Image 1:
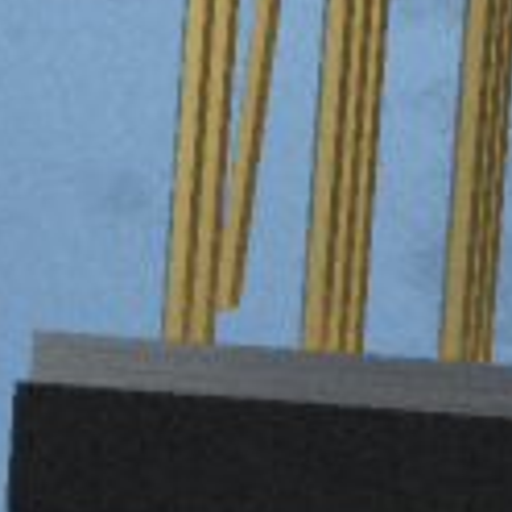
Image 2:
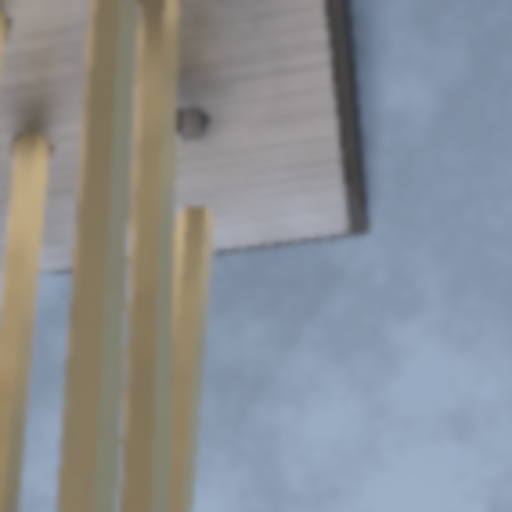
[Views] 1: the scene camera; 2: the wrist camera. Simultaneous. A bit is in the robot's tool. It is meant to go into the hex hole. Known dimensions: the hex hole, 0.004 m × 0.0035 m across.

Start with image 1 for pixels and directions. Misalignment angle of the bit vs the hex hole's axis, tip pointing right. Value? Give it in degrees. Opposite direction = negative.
-4
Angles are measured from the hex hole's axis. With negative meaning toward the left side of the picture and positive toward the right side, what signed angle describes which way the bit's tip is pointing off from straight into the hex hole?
-4°
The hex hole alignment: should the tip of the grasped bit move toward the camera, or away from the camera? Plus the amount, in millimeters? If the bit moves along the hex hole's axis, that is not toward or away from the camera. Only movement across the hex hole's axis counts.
2.9 mm toward
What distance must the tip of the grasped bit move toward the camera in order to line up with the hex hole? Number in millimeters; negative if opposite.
2.9
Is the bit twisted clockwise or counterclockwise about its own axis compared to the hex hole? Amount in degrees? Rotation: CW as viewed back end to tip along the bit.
Can't tell exactly from this view: probably between 16° clockwise and 13° counterclockwise. I'd look again from closer, or from another side.
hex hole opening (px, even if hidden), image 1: (218, 381)
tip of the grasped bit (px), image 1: (225, 308)
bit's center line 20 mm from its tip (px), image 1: (247, 146)
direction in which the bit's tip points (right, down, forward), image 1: [-0.14, 0.99, 0.04]
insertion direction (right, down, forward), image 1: [-0.08, 1.00, 0.06]
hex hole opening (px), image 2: (188, 124)
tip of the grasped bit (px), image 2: (195, 215)
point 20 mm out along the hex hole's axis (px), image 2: (186, 283)
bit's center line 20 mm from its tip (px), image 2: (181, 388)
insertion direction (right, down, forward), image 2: [0.05, -0.87, 0.49]
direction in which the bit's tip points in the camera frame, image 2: [0.10, -0.88, 0.46]
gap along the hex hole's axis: 9.1 mm
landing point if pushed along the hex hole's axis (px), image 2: (196, 146)
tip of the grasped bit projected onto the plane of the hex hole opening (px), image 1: (220, 383)
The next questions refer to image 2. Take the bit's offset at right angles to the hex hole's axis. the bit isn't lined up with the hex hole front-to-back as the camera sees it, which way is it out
back, away from the camera
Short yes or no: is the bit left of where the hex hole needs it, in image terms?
No
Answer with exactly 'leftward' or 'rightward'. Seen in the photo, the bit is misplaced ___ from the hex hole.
rightward
